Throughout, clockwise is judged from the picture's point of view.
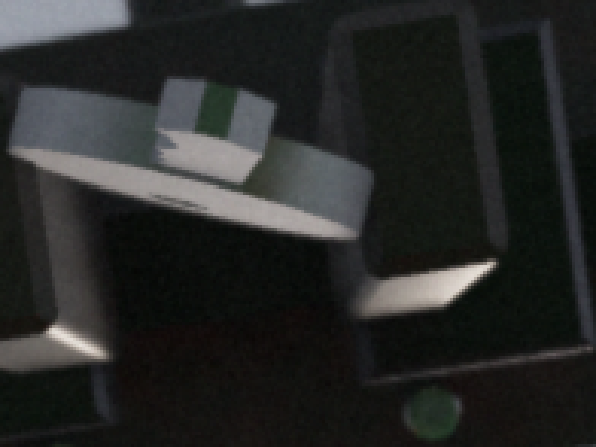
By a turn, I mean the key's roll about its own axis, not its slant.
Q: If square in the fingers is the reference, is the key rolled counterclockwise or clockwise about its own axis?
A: Clockwise
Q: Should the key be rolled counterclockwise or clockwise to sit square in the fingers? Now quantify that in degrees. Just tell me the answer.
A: 23 deg counterclockwise
